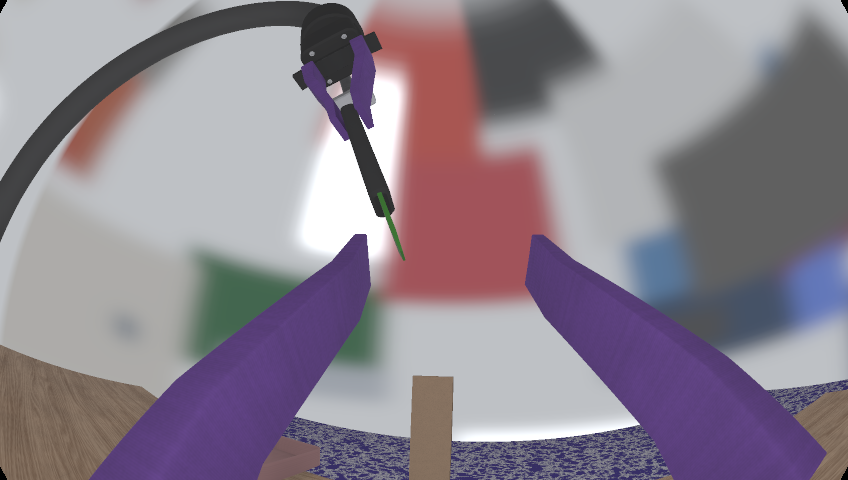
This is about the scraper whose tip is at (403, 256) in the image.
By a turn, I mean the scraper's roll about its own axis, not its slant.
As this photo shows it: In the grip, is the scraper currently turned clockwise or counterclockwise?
Clockwise

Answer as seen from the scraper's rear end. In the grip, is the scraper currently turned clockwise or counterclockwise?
Counterclockwise
